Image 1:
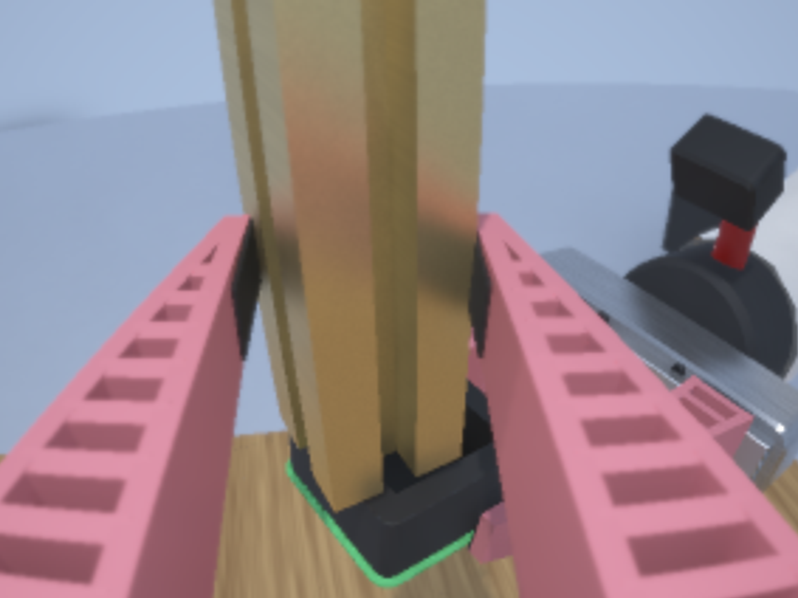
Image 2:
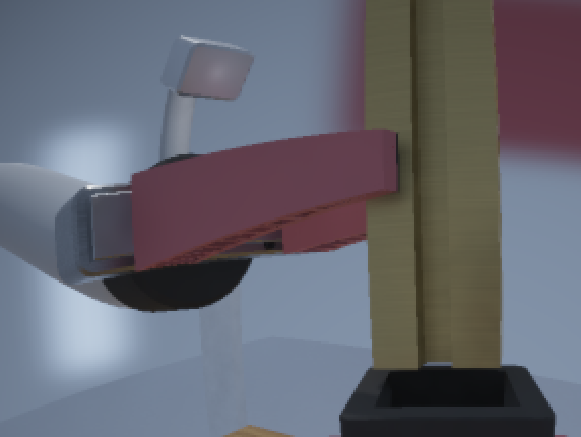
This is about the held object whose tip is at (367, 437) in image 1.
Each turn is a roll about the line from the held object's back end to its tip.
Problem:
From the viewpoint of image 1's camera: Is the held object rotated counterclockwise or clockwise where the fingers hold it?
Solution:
counterclockwise
